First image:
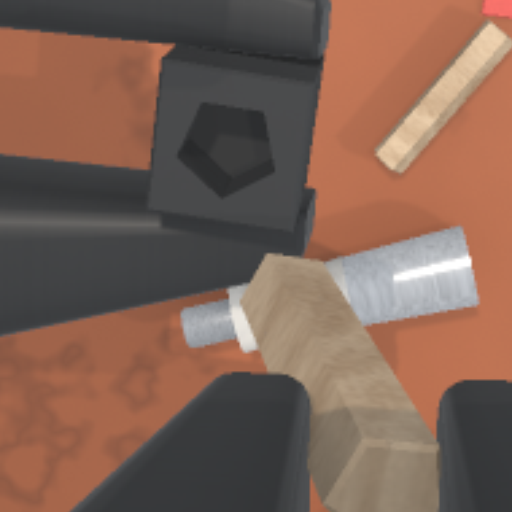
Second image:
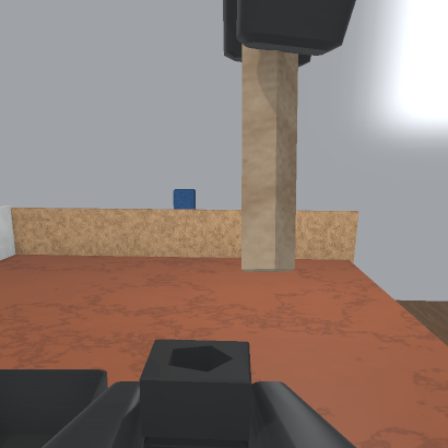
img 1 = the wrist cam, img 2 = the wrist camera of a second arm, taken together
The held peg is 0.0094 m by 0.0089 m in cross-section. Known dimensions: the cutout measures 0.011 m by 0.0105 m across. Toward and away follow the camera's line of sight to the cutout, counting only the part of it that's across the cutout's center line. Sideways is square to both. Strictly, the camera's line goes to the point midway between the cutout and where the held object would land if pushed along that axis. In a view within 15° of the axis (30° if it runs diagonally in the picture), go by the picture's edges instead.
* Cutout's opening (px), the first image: (227, 148)
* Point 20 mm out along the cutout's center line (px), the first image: (200, 195)
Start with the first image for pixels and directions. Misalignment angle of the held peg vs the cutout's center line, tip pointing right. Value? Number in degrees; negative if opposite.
-14
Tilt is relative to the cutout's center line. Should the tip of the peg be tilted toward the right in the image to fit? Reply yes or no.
yes
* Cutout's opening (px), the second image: (198, 357)
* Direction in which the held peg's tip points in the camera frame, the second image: [0.01, 0.99, 0.14]
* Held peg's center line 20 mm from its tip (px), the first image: (324, 366)
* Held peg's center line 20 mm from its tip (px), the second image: (266, 150)
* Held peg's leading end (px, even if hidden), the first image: (286, 292)
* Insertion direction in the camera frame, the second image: [0.00, 0.92, 0.39]
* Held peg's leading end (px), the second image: (265, 271)
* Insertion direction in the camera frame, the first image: [0.02, -0.32, 0.95]
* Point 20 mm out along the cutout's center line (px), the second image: (199, 236)
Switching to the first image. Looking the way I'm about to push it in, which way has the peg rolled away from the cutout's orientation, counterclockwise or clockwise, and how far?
Clockwise, 4°.
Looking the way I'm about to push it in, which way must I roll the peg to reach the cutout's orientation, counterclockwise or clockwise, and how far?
Counterclockwise, 4°.
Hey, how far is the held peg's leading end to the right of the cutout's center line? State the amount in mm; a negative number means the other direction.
11.3
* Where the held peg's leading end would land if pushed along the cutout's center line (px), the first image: (295, 255)
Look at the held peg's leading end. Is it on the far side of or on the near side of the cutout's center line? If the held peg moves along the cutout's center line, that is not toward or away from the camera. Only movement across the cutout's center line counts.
Far side
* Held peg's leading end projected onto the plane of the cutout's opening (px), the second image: (262, 339)
